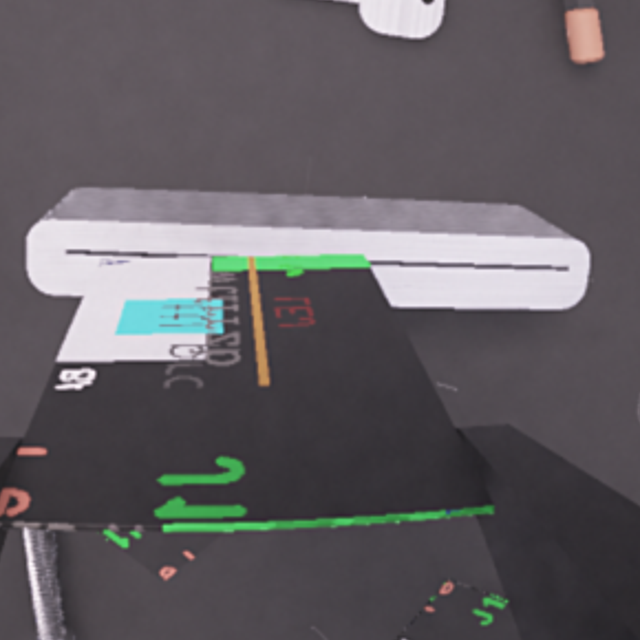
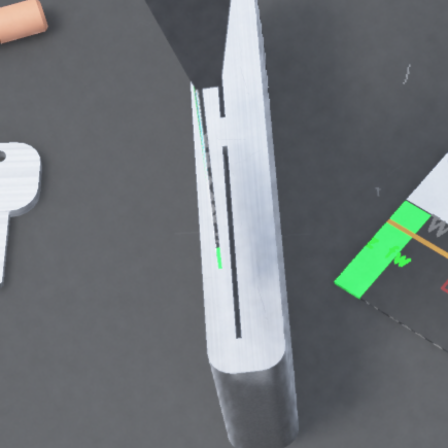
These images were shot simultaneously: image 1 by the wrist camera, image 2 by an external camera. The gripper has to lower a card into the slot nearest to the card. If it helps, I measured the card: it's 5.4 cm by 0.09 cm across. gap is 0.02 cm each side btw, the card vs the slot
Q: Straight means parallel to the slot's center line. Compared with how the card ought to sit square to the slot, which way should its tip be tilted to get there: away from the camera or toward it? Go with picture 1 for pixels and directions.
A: Away from the camera

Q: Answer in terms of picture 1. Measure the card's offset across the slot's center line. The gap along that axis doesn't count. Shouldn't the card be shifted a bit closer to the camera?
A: No

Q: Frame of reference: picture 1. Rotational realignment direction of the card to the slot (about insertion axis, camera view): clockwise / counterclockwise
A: clockwise

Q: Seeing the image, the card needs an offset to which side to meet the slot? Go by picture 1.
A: The left

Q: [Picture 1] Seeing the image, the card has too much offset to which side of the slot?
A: The right
